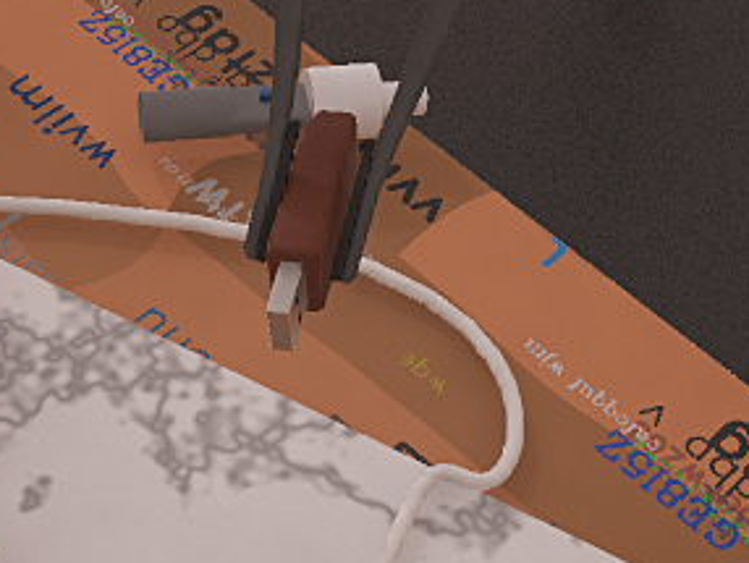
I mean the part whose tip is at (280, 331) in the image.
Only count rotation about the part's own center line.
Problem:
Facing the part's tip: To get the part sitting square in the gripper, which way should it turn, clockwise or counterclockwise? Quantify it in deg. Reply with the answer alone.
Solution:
Clockwise, 13°

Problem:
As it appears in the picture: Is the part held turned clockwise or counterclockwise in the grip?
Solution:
Counterclockwise

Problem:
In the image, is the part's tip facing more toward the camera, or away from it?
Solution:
Toward

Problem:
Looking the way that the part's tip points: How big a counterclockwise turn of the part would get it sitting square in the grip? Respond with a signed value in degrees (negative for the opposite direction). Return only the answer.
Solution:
13
